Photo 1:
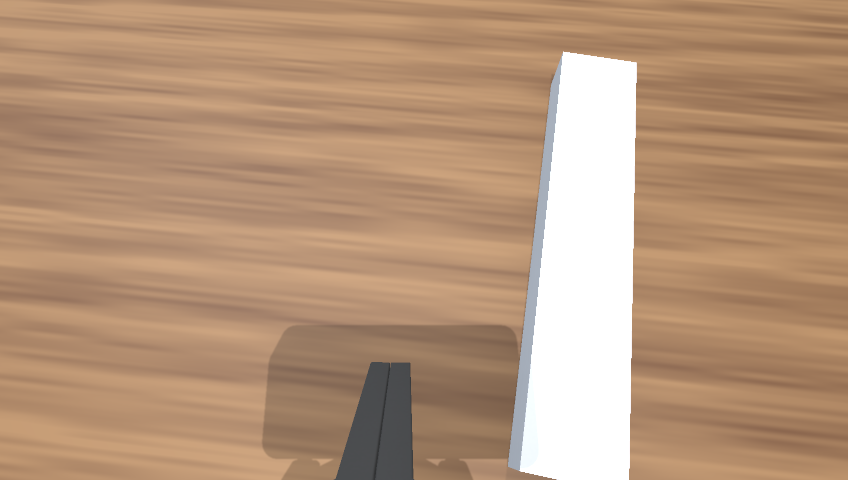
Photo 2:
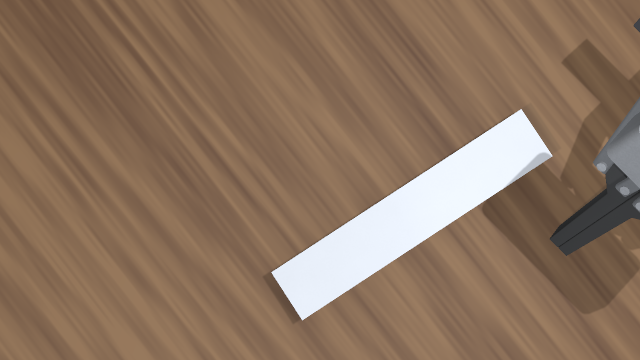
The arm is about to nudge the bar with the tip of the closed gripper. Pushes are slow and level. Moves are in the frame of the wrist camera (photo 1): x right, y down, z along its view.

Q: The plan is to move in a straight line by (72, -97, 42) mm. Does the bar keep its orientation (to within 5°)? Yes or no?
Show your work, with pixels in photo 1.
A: The push goes from (390, 380) to (577, 105).
In photo 1, it goes mostly up.
The center of mass is at (580, 239). Projected to the push's height, it's at (577, 243).
The push's line passes left of the center of mass.
Pushing up, left of the center of mass, turns it clockwise.
Answer: No
